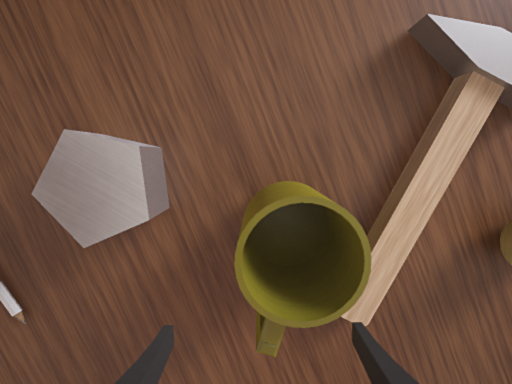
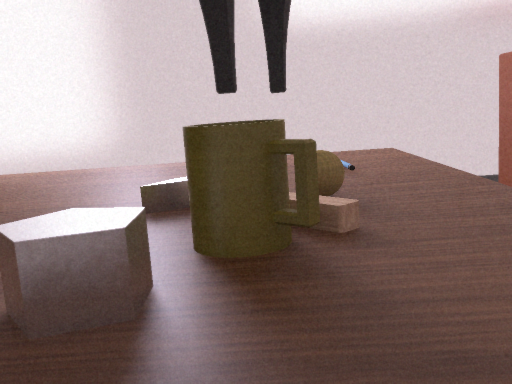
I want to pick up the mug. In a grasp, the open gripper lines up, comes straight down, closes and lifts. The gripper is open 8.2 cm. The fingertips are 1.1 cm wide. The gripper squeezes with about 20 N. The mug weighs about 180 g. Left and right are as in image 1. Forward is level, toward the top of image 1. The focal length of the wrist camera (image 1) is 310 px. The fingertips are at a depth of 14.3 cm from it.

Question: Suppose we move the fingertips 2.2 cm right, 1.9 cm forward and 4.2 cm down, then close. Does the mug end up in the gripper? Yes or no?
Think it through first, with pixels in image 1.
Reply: Open fingertips: (229, 263) and (368, 260)
Their height above the table: 6.1 cm
Way in: clear.
The fingers overlap it by 2.4 cm from their tips.
Width at the pads: 6.8 cm
Once gripped, the pads press on it head-on.
Weight: about 180 g
Center of mass: (289, 247), 0.2 cm horizontally from the middle of where it's gripped
The pads can hold that.
Answer: Yes

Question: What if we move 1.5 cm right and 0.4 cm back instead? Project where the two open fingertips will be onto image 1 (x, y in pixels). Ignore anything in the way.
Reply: (205, 341) and (383, 338)

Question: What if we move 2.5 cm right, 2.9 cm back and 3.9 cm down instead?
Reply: (235, 342) and (372, 340)

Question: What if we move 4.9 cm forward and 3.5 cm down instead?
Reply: (188, 216) and (336, 213)

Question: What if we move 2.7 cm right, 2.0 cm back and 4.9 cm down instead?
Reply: (238, 319) and (370, 317)
